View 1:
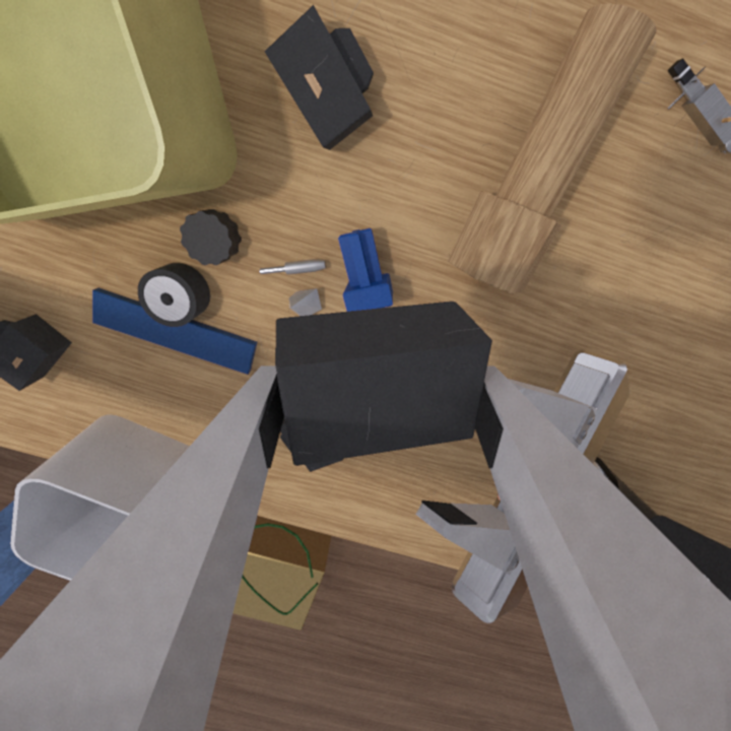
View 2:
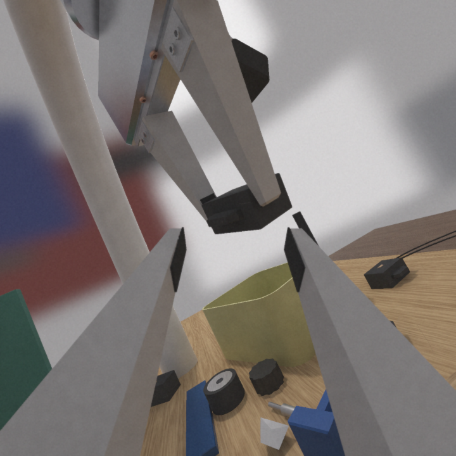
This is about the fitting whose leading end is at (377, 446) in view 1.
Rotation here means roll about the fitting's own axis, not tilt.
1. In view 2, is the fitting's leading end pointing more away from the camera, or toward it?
Toward
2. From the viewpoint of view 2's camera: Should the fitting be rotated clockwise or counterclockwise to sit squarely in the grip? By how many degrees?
11° counterclockwise
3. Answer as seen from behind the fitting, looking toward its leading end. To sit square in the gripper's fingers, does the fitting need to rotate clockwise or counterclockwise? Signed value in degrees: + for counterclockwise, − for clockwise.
-11
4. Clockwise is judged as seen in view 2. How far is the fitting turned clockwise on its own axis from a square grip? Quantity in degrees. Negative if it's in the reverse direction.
11
